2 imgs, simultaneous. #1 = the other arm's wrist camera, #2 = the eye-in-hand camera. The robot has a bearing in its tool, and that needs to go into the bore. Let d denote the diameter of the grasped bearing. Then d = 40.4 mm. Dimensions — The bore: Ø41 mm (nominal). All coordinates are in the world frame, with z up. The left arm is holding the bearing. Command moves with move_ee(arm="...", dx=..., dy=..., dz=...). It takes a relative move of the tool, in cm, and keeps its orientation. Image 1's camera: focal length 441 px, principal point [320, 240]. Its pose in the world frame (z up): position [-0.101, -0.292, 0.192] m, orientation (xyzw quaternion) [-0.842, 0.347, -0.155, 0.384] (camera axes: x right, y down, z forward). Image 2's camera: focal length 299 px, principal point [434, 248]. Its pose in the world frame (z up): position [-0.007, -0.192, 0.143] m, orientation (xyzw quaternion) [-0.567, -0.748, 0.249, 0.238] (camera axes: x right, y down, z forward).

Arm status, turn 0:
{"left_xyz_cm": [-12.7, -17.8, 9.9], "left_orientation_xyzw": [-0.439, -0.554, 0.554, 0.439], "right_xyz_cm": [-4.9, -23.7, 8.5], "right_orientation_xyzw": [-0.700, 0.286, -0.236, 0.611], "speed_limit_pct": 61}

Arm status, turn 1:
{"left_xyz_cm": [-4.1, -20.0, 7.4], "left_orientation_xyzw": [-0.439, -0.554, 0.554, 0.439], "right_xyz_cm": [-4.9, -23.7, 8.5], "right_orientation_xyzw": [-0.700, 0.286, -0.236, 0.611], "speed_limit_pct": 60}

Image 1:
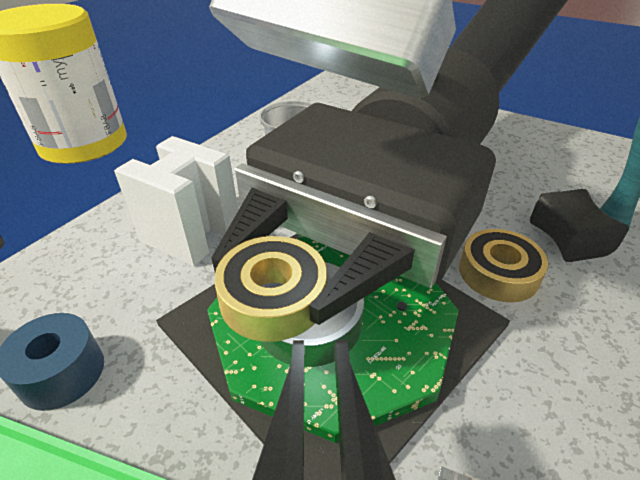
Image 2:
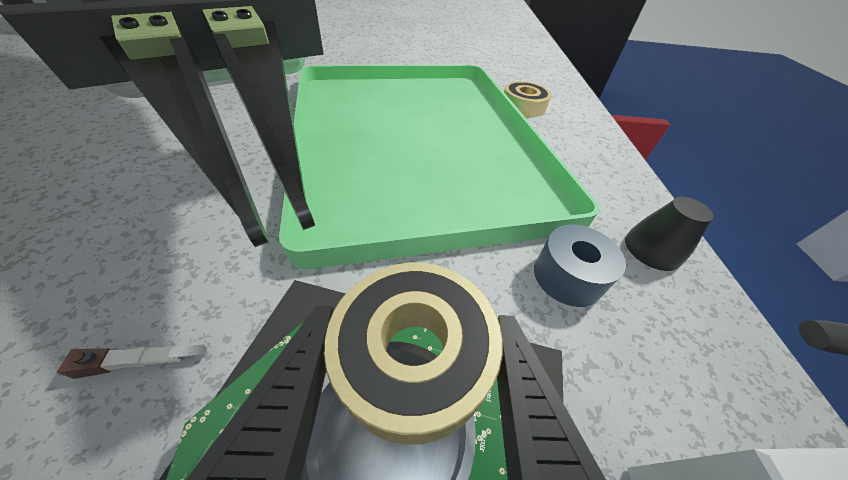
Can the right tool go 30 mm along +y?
move_ee(arm="right", dx=0.0, dy=3.0, dz=0.0)
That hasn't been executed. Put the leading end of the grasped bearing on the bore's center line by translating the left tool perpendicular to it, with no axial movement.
move_ee(arm="left", dx=1.6, dy=-0.2, dz=0.0)
